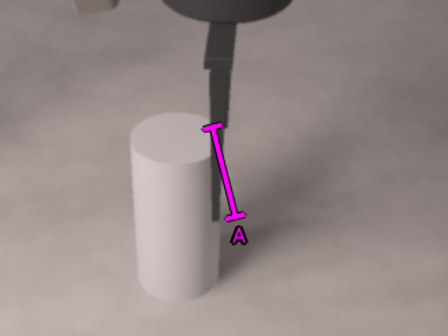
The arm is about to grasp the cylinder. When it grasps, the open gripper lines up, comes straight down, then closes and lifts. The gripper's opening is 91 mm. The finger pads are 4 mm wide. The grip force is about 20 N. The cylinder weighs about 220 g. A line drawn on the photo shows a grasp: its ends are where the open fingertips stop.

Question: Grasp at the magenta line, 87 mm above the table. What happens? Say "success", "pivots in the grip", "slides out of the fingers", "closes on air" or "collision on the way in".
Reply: slides out of the fingers
